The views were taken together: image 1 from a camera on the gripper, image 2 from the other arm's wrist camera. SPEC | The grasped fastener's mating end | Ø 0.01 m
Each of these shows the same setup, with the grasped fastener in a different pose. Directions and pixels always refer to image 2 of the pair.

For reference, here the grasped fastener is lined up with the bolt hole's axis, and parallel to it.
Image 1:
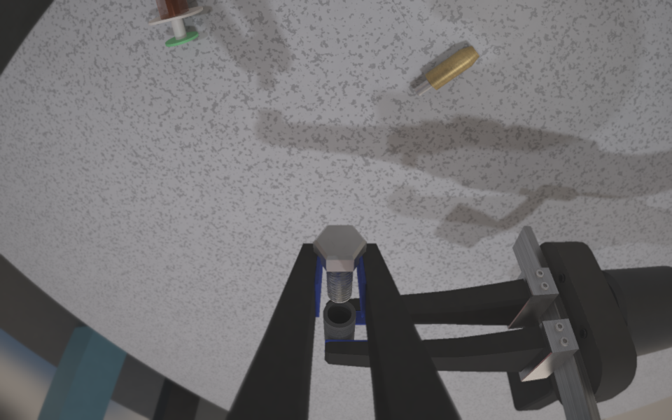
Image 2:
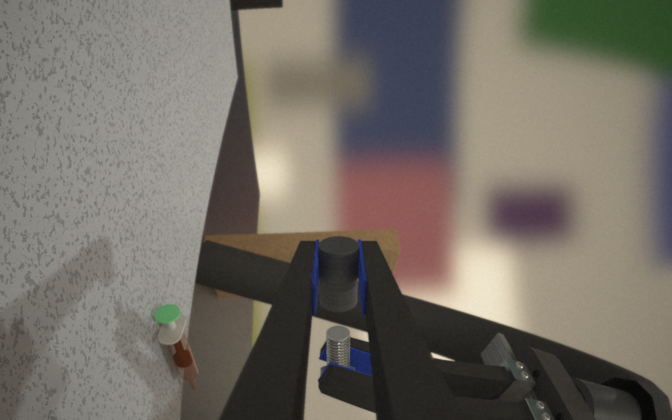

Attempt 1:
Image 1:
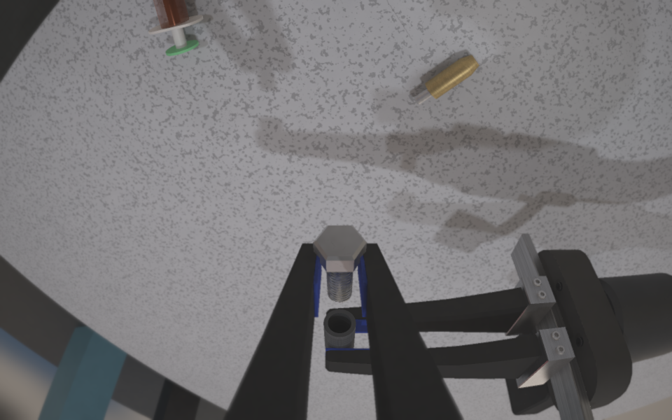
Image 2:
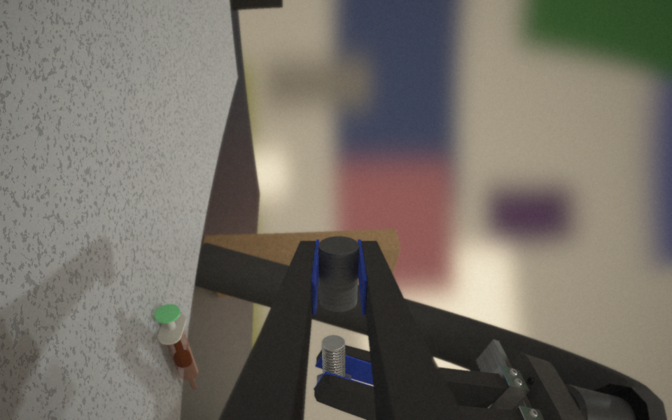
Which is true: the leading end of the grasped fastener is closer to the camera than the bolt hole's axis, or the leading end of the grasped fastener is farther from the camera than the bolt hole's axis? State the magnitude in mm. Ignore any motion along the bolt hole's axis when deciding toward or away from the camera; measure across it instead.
0 mm
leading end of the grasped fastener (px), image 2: x=333, y=342

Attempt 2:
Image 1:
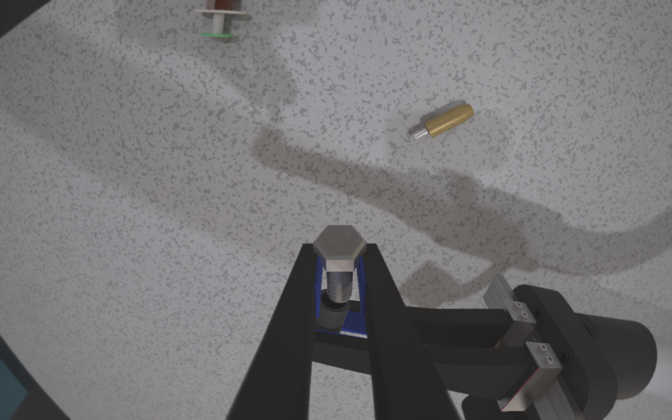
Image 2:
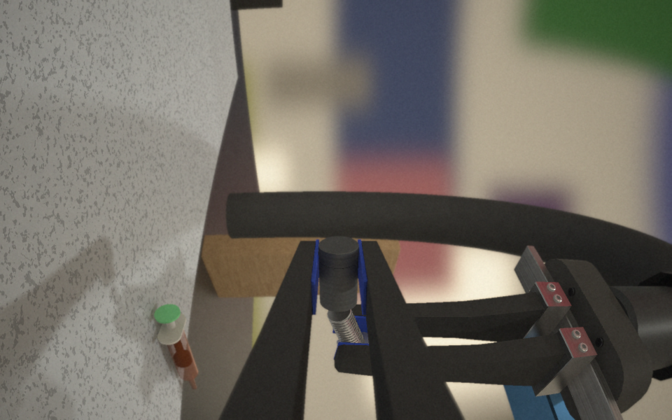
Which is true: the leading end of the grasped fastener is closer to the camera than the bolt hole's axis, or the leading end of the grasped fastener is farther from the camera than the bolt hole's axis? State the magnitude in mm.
1 mm closer
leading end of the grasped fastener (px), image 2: x=339, y=312

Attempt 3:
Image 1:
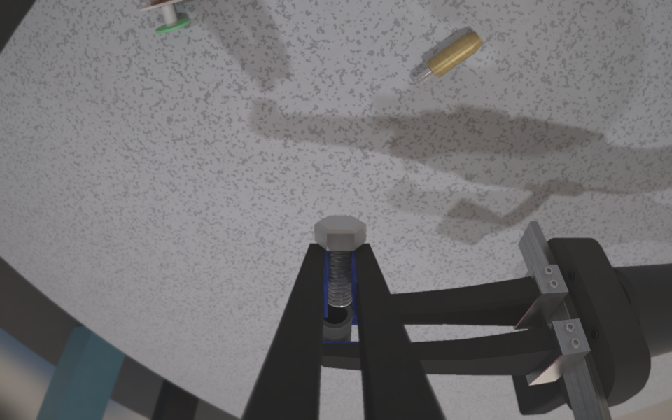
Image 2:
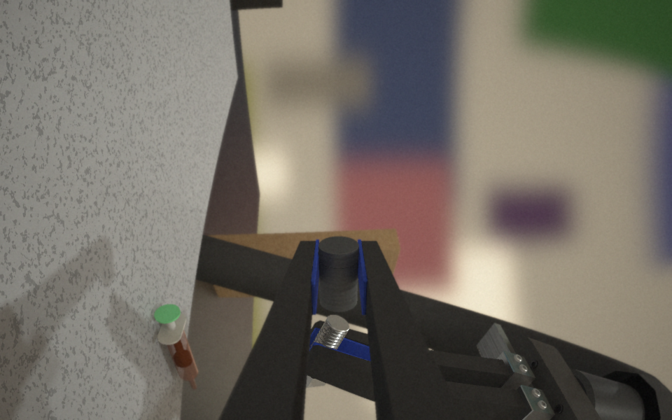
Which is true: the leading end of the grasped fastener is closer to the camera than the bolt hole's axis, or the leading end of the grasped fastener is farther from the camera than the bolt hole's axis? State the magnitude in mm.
2 mm closer
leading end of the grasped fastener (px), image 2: x=338, y=322
